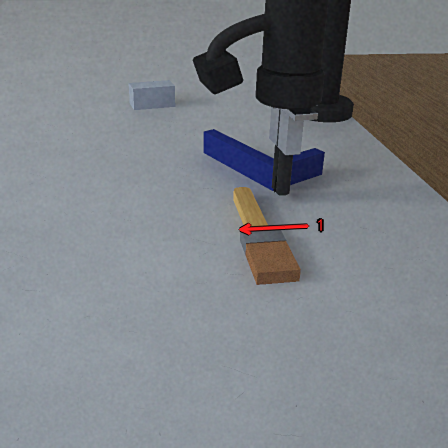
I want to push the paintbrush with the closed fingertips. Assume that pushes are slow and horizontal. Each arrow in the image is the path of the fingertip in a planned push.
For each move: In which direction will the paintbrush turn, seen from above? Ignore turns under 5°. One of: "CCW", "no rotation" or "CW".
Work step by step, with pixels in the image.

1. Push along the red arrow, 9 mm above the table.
Center of mass: (259, 234)
Path: (306, 226) to (241, 229)
Looking along the push, its line passes 7 mm right of the center of mass.
Pushing on the right turns it counterclockwise.
Answer: CCW
